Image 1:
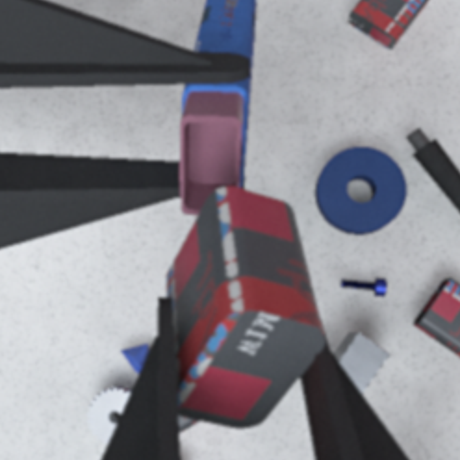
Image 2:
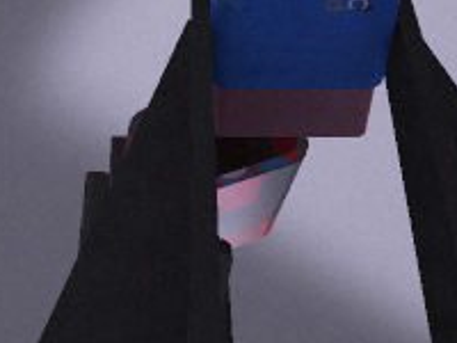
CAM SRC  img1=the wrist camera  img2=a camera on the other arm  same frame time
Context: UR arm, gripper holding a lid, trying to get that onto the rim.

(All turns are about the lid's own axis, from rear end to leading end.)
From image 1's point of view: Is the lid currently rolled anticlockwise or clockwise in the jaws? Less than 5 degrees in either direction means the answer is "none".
Clockwise
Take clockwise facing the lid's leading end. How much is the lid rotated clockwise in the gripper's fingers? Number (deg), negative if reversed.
-20.1
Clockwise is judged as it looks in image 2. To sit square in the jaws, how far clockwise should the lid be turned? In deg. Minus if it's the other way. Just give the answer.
+20.1
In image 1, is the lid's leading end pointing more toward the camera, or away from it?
Away
